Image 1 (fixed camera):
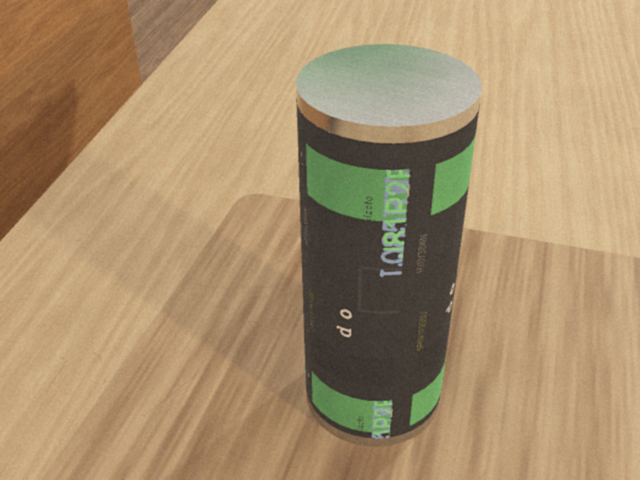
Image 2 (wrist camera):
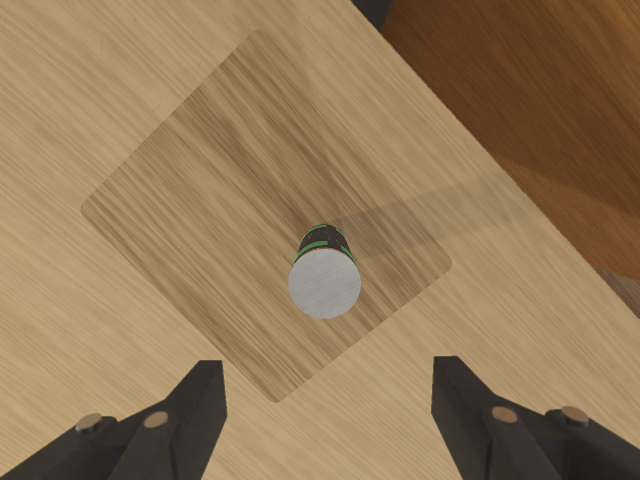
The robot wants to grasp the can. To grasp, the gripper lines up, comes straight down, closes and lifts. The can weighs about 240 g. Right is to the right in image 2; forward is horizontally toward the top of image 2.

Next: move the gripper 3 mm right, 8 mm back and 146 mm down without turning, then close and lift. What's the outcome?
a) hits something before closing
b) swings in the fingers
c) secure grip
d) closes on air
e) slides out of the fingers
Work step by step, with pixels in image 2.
Open fingertips: (287, 275) and (369, 273)
Their height above the table: 111 mm
Way in: clear.
The fingers overlap it by 23 mm from their tips.
Width at the pads: 52 mm
Once gripped, the pads press on it head-on.
Weight: about 240 g
Center of mass: (324, 261), 0 mm horizontally from the middle of where it's gripped
The pads can hold that.
Answer: c

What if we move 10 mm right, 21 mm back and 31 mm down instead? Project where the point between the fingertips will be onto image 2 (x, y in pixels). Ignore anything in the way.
(350, 383)

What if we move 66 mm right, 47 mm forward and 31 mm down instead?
(496, 226)

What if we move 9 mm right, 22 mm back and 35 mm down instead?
(346, 379)

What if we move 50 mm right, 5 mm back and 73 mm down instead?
(416, 309)
